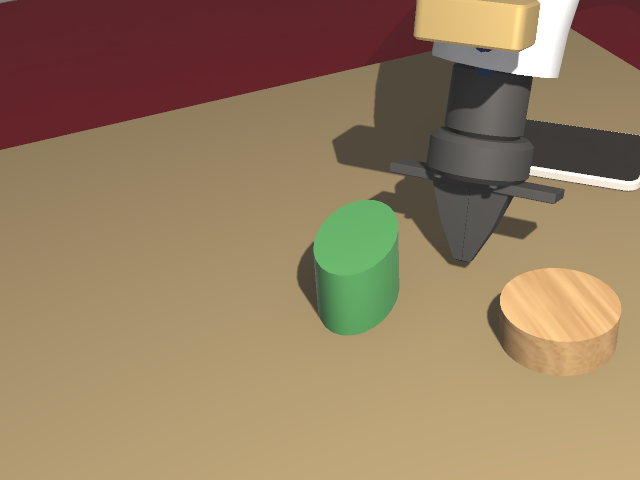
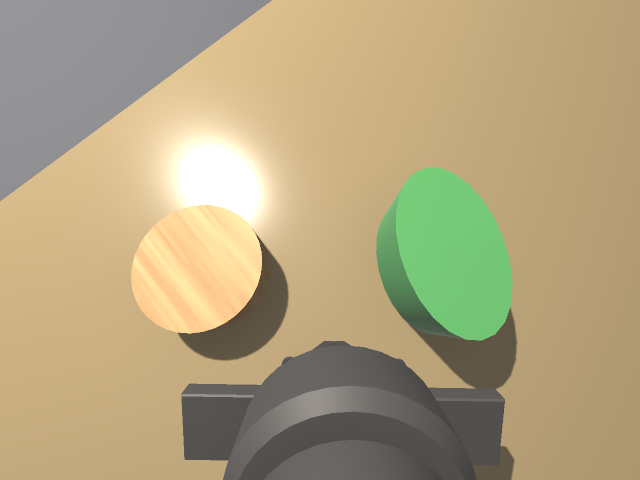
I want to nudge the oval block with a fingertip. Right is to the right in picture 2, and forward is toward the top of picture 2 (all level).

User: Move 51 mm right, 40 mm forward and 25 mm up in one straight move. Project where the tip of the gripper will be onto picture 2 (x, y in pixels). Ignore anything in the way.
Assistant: [443, 260]

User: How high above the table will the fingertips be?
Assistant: 34 mm

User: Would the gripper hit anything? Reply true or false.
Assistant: true
